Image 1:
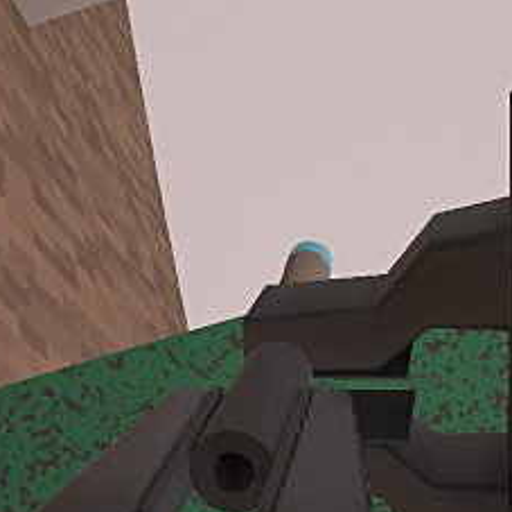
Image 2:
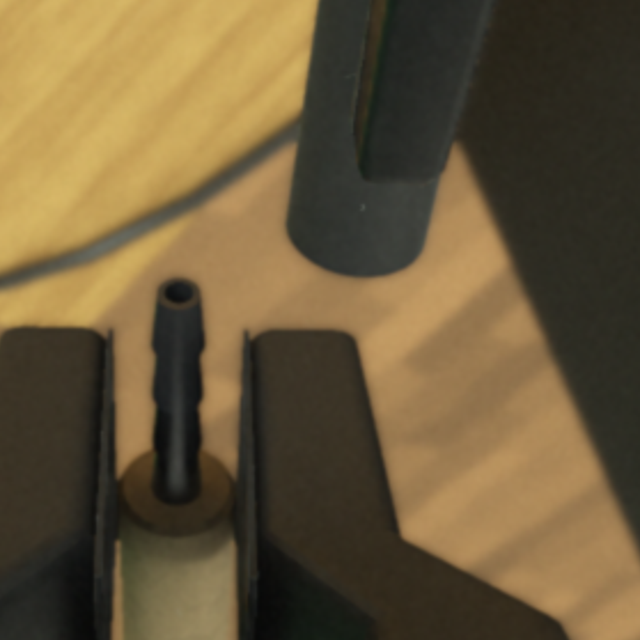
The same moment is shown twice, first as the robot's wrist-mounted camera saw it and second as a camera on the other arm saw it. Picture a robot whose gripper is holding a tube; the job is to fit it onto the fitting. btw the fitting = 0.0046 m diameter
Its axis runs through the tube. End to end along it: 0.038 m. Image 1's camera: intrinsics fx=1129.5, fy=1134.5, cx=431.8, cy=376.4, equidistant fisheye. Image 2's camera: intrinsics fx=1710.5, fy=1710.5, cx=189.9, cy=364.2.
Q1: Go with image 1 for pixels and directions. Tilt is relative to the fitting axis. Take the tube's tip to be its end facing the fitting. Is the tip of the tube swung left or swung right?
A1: It's swung right.

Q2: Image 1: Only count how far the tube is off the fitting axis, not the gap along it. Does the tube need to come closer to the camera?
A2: No.

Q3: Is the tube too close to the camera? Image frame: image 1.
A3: Yes.

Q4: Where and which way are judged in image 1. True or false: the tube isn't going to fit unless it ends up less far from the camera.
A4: False

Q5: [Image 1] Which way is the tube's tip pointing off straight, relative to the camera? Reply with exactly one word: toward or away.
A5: away
